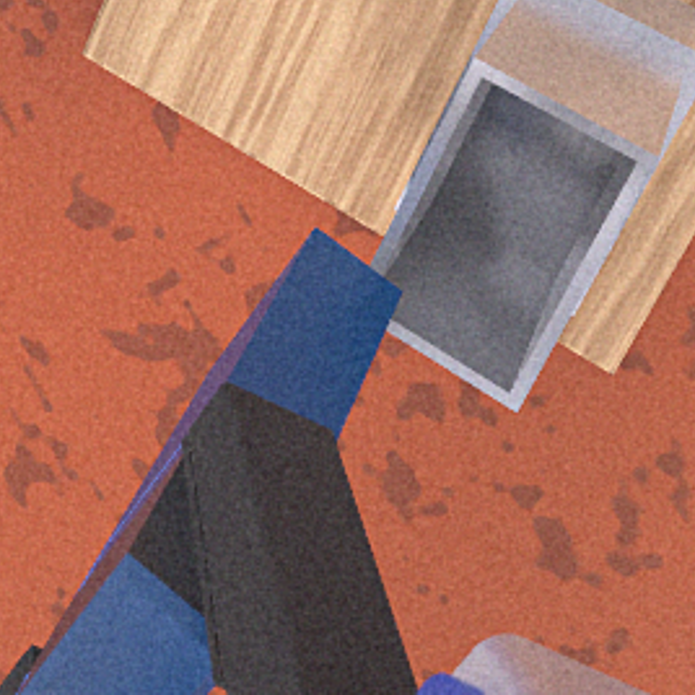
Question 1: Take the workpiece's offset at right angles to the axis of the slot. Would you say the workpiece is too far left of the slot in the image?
Yes
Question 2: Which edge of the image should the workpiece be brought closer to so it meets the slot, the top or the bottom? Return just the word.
top
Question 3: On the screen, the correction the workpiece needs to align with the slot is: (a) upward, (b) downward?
(a) upward
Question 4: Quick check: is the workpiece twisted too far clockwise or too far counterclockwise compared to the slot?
clockwise
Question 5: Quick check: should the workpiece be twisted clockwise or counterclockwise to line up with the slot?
counterclockwise
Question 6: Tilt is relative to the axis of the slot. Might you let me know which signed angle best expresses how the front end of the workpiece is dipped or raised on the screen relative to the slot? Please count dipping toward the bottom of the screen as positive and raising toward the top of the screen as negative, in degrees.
-6°
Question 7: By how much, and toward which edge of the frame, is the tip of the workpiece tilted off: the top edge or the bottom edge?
6° toward the top edge
